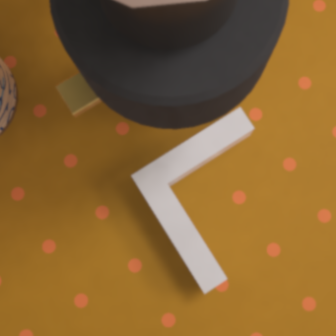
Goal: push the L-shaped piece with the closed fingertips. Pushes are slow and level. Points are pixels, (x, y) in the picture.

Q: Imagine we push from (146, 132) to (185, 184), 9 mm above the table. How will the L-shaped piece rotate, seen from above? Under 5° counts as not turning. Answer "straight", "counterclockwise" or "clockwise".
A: straight
